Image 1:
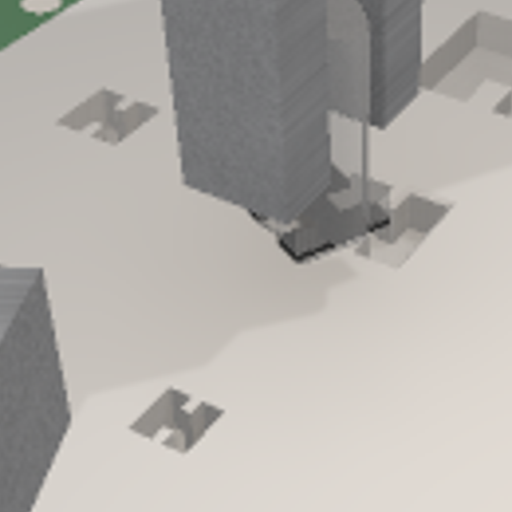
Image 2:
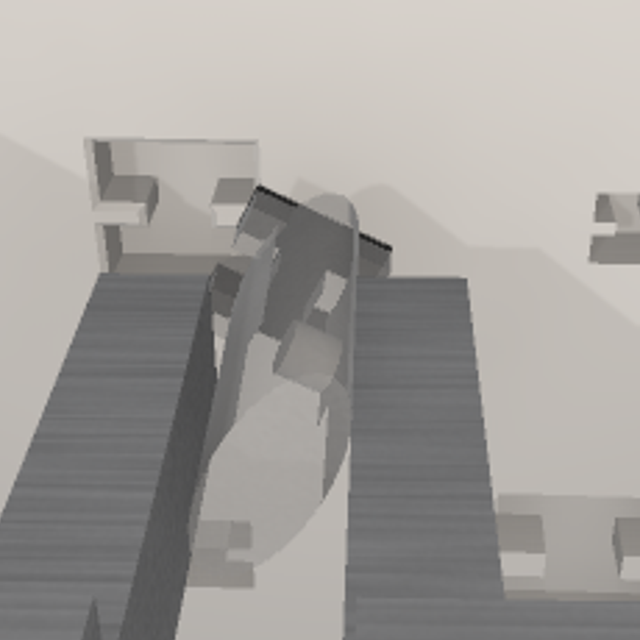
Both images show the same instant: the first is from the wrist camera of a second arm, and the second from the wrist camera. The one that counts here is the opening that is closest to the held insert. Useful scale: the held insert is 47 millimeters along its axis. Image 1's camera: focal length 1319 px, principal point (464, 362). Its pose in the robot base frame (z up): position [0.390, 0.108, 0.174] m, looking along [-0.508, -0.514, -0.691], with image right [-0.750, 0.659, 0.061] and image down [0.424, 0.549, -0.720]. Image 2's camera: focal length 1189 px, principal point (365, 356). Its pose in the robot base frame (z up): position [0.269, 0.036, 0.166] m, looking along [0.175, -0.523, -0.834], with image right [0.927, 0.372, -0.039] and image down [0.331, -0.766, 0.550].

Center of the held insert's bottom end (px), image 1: (316, 241)
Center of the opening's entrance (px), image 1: (374, 214)
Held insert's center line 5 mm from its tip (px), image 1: (315, 218)
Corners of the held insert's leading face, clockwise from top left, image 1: (284, 236), (323, 221), (348, 245), (308, 262)
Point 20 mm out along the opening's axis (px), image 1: (375, 122)
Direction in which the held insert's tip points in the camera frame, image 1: [-0.05, 0.70, 0.71]
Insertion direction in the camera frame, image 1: [-0.06, 0.72, 0.69]
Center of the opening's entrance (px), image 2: (177, 218)
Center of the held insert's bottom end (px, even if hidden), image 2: (296, 251)
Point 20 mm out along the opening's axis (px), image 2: (149, 294)
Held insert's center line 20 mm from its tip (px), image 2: (286, 332)
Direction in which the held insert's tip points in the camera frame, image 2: [0.01, -0.55, 0.84]
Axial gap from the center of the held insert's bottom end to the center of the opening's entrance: 3.9 mm
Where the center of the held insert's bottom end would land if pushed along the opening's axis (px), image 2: (299, 237)
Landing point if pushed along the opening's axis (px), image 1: (316, 258)
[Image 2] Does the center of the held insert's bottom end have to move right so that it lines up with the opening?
No
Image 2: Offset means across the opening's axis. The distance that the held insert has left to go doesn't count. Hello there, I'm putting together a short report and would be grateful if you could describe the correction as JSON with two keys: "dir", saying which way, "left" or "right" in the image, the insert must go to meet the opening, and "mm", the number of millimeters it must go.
{"dir": "left", "mm": 16.1}
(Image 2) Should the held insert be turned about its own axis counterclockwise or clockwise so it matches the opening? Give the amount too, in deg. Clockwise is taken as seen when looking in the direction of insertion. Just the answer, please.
Counterclockwise, 27°
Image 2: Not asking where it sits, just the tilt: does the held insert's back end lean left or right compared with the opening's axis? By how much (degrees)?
Right, 1°
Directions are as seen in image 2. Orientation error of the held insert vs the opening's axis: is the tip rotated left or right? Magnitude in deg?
Left, 1°
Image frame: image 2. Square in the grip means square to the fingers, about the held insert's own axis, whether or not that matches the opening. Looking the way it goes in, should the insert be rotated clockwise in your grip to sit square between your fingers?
No
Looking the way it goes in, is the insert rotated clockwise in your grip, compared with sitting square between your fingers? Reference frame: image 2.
Yes
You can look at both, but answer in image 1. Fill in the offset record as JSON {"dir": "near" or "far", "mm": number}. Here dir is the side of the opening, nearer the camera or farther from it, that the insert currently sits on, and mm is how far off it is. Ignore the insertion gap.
{"dir": "near", "mm": 12.6}
